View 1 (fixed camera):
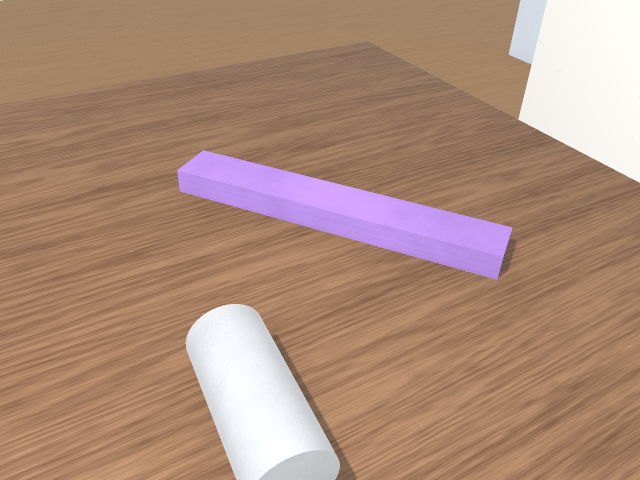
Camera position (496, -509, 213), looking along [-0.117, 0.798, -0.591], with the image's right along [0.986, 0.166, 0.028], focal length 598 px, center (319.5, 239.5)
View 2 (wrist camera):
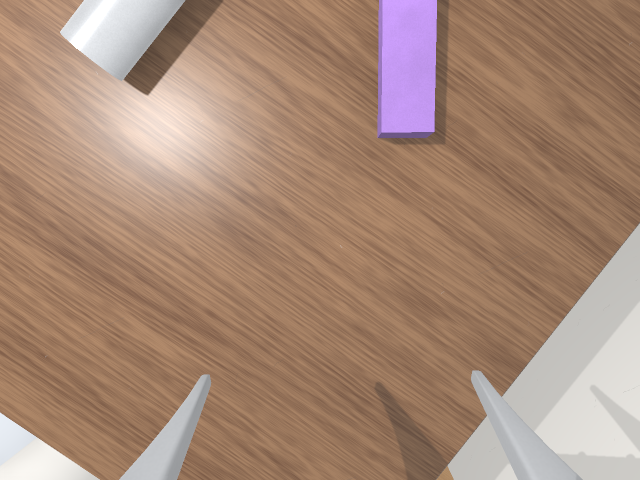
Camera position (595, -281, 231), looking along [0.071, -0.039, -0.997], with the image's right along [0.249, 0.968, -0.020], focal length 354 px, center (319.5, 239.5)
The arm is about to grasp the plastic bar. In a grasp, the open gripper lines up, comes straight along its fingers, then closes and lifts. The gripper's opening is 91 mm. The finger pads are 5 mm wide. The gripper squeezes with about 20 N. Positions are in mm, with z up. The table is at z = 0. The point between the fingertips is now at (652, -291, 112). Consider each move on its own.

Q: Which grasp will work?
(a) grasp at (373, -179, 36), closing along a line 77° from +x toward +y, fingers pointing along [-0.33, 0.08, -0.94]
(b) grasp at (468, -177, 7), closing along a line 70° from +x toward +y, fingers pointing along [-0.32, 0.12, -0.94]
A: (b)

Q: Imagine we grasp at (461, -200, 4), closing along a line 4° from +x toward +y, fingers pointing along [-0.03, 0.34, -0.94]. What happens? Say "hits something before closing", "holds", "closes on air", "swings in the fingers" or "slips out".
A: hits something before closing

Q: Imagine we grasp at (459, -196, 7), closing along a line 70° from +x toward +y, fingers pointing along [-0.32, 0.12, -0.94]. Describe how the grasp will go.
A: It's held firmly, and lifts cleanly.

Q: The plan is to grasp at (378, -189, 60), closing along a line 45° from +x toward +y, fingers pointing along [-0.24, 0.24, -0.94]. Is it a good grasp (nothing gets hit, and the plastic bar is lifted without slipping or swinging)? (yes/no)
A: no

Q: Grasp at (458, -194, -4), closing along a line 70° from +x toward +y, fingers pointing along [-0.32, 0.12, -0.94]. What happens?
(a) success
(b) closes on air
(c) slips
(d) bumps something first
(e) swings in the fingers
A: d

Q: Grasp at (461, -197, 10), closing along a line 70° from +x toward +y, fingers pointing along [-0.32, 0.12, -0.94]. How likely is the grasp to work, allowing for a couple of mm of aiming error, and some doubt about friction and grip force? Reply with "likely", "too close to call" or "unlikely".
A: likely
